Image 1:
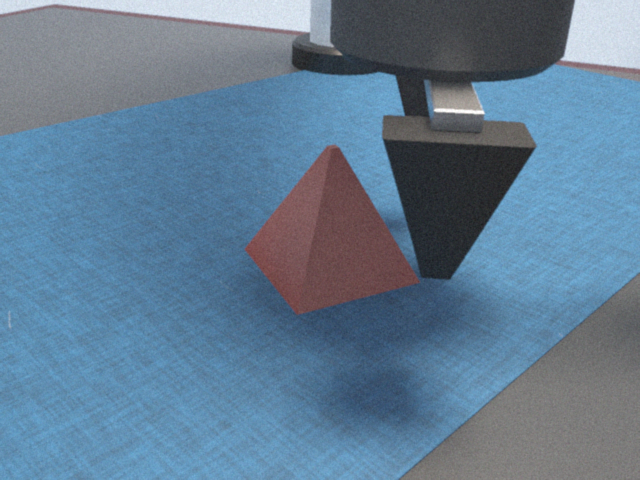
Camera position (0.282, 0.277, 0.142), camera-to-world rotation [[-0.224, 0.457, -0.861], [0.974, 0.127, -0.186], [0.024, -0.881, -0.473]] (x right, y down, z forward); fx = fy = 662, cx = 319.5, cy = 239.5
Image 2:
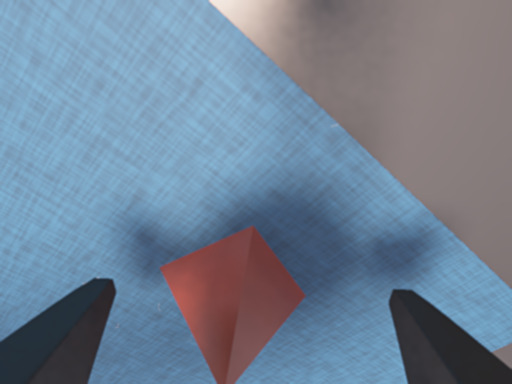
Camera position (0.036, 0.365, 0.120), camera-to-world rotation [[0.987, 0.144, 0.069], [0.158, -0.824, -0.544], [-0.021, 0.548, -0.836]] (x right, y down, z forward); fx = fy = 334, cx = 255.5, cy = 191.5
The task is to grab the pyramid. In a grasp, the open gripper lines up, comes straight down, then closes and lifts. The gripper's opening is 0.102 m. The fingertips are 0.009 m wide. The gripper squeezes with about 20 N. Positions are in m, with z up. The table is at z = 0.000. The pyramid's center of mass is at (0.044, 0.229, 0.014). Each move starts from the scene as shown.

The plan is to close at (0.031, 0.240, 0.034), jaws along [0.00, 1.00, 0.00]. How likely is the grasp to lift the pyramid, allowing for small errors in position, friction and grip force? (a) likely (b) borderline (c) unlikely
c

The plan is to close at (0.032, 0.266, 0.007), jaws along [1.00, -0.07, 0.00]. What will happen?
A finger catches its edge, and pushes it aside.

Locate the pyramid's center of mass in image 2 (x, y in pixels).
(232, 304)
